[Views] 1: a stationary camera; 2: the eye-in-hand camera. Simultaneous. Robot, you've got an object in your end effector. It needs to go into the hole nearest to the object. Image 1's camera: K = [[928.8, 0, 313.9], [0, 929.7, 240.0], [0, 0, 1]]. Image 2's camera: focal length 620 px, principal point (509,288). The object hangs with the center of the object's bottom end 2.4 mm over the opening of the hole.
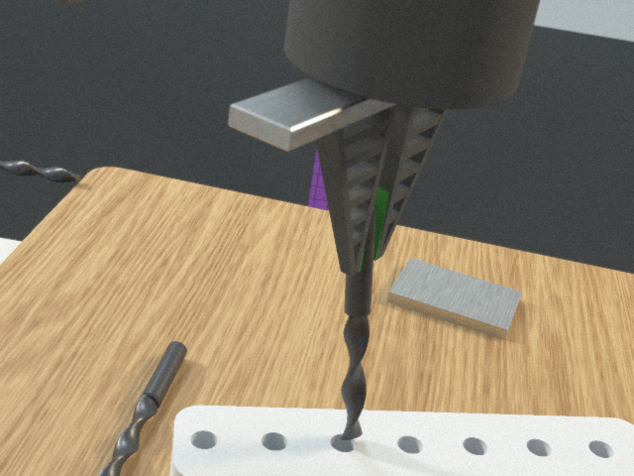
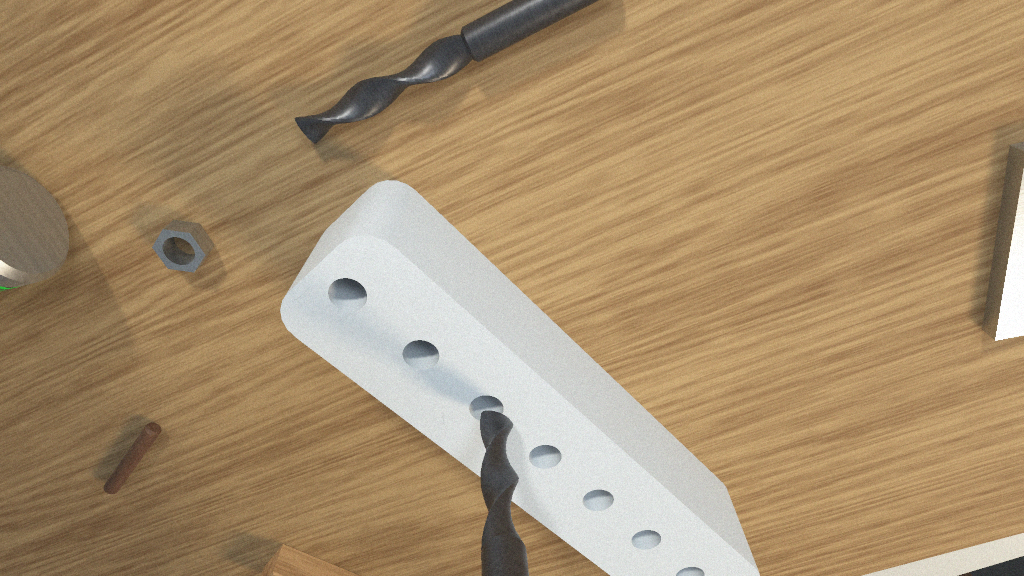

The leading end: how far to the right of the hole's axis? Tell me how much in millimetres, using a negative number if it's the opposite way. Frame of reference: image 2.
2.8

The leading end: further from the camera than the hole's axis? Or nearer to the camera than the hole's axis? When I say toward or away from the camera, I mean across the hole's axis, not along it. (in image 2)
Further

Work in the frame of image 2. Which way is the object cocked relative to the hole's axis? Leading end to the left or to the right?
Left

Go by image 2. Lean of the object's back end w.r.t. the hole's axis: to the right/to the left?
Right

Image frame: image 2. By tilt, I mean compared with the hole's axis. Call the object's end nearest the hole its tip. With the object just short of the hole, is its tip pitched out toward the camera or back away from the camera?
Back away from the camera

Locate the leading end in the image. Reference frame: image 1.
(351,435)

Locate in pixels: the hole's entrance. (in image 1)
(343,443)

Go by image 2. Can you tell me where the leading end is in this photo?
(496,418)

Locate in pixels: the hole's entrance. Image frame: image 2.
(486,408)

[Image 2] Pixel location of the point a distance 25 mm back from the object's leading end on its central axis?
(499,477)

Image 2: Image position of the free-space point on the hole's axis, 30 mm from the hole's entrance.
(482,496)

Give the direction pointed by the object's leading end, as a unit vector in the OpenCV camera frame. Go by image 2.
[-0.05, -0.35, 0.94]

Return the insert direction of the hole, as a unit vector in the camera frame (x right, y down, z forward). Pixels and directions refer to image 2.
[0.00, -0.50, 0.86]

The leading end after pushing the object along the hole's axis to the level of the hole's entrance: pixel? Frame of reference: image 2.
(496,412)

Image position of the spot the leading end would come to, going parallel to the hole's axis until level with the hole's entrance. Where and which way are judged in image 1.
(350,441)

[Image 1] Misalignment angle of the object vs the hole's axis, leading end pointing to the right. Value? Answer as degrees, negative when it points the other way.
7.6

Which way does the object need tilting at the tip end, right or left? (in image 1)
Left

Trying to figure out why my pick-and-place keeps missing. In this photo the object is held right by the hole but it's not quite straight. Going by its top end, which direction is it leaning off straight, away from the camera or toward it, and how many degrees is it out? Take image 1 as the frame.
Away from the camera, 7.0°

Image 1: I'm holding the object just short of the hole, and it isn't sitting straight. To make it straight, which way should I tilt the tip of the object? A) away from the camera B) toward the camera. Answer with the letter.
A
